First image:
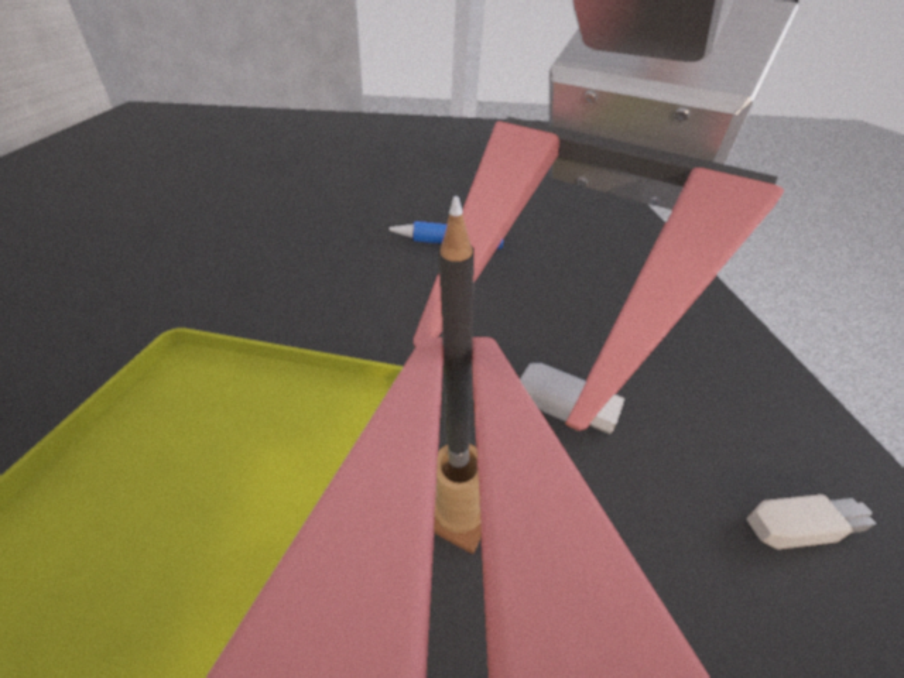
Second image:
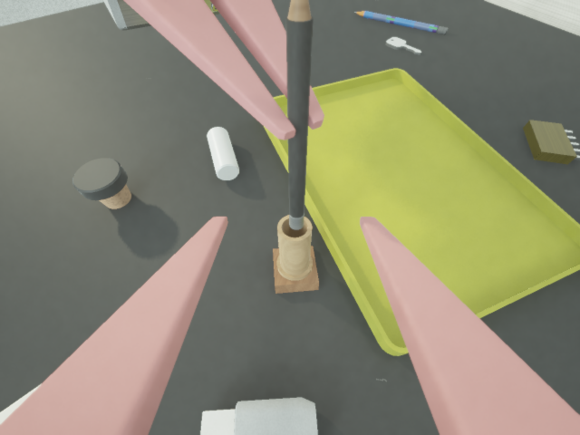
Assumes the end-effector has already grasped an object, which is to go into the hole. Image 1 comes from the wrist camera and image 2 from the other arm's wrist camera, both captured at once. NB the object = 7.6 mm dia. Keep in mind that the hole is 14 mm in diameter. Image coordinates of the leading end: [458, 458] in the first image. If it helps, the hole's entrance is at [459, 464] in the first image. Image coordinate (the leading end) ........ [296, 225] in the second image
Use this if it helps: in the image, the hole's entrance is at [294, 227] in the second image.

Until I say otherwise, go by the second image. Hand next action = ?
It's lined up and straight, so guide it straight in.
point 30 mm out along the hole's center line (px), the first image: [459, 420]
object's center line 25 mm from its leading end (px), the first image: [458, 421]
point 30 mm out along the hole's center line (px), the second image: [294, 185]
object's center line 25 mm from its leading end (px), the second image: [297, 190]
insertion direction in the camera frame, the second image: [0.01, 0.65, 0.76]
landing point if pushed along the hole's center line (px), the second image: [296, 228]
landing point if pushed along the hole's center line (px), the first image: [458, 461]
